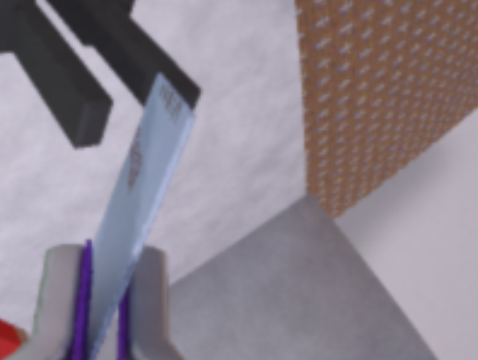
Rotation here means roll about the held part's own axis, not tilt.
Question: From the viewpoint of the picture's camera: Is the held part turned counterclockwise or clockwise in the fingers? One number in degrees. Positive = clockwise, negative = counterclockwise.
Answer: 20.0
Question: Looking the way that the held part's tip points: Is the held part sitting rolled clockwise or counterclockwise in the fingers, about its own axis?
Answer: Clockwise
